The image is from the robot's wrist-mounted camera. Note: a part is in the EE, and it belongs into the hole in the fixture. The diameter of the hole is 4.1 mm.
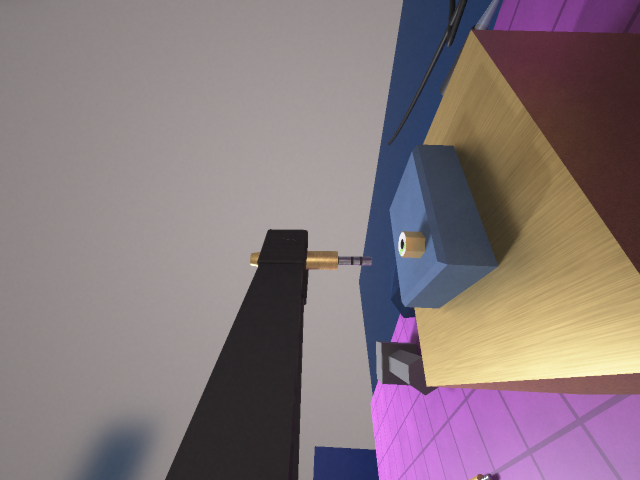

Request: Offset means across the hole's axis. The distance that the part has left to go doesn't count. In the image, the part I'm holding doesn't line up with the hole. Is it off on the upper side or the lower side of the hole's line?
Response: lower
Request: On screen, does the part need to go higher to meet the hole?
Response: Yes
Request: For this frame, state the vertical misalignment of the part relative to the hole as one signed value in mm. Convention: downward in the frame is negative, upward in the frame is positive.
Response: -7 mm
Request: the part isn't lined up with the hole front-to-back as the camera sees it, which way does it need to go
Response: forward, toward the camera
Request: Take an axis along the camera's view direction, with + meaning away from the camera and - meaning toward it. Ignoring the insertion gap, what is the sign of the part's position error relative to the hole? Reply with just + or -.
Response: +
